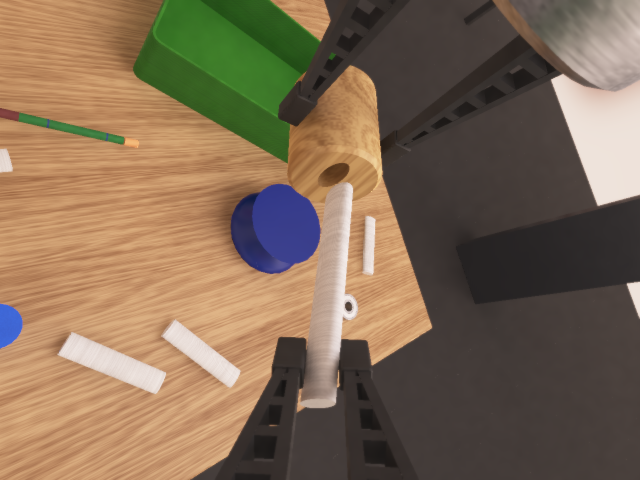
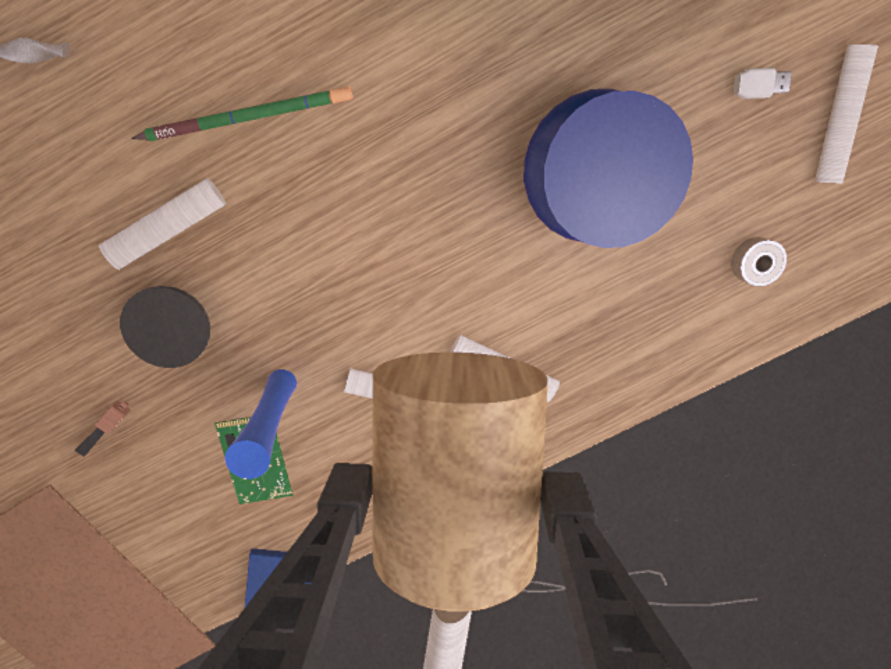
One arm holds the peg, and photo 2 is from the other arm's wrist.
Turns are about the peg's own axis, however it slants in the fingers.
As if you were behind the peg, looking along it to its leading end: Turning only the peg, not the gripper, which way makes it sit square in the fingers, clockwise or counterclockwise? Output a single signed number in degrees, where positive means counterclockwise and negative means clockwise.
20.7
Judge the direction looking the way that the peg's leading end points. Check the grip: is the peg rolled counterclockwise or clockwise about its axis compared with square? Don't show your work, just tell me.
clockwise
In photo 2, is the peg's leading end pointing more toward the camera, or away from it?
toward
